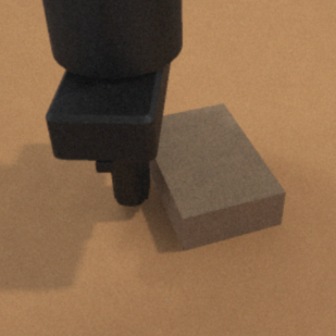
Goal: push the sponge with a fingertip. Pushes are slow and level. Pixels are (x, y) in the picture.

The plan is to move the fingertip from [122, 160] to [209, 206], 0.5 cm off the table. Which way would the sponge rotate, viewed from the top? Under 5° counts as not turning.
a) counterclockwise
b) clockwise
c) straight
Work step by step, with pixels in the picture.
In the picture, it goes mostly right.
The center of mass is at [205, 169]. Projected to the push's height, it's at [205, 178].
The push's line passes below the center of mass.
Pushing right, below the center of mass, turns it counterclockwise.
Answer: a
